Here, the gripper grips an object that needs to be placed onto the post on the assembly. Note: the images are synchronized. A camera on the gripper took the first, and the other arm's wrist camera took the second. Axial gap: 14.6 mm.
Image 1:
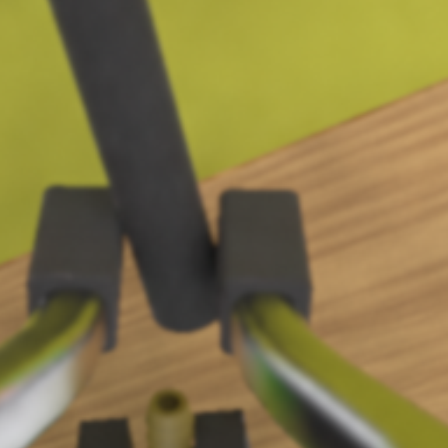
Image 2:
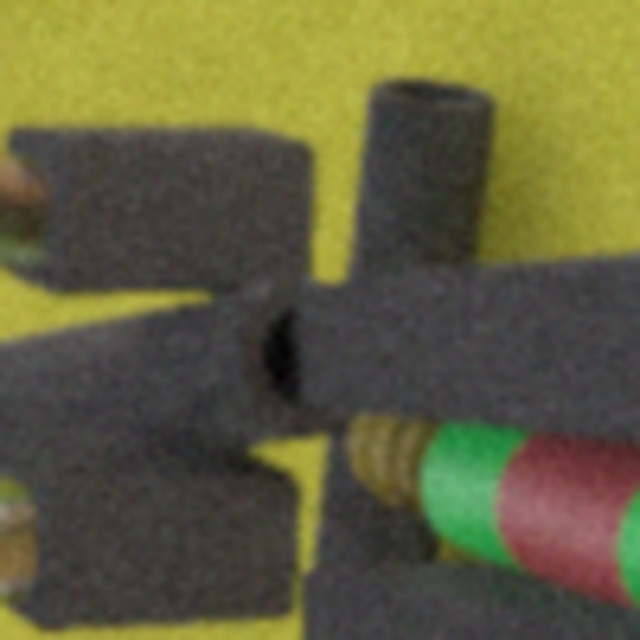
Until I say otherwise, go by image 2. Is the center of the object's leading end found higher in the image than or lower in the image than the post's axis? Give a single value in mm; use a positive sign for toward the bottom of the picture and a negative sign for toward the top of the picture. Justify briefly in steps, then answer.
Leading end at (310, 358), post at (388, 443)
Gap along the axis ≈ 14.6 mm
Pushed straight on, it lands at (417, 389)
Its miss has a component of 60.5 px toward the top of the picture
Scale that way ≈ 17.94 px/mm
Offset = 60.5 / 17.94 = 3.4 mm
=> -3.4

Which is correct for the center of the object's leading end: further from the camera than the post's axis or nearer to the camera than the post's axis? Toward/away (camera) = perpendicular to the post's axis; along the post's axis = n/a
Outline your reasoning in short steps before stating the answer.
Image 2: leading end at (310, 358), post at (388, 443)
Image 1: leading end at (190, 305), post at (168, 402)
Let g be the gap along the axis, d the offset away from image 2's camera, and s the offset downward in image 2
s ≈ -3.4 mm
In image 2 it looks 6.0 mm out along the axis: 0.45 g - 0.89 d - 0.02 s = 6.0
In image 1 it looks 11.2 mm out along the axis: 0.69 g + 0.7 d - 0.18 s = 11.2
Solving: g = 14.6 mm, d = 0.7 mm
=> further

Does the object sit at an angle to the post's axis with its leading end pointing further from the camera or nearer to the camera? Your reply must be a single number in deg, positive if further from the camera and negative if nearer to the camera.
0

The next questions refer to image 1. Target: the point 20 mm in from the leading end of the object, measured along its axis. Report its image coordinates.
(152, 179)

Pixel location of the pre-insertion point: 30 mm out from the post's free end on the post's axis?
(161, 211)

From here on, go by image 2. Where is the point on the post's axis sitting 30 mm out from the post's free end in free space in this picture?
(184, 376)

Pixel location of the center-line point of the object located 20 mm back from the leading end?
(165, 382)

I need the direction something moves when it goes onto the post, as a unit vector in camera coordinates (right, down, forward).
[0.40, 0.08, -0.91]

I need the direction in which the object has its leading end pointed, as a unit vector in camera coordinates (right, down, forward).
[0.46, -0.12, -0.88]

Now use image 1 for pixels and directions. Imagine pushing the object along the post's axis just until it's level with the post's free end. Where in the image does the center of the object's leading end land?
(192, 392)

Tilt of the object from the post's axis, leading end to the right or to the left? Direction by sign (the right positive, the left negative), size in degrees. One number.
11

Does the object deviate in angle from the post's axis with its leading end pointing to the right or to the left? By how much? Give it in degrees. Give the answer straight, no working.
11° right
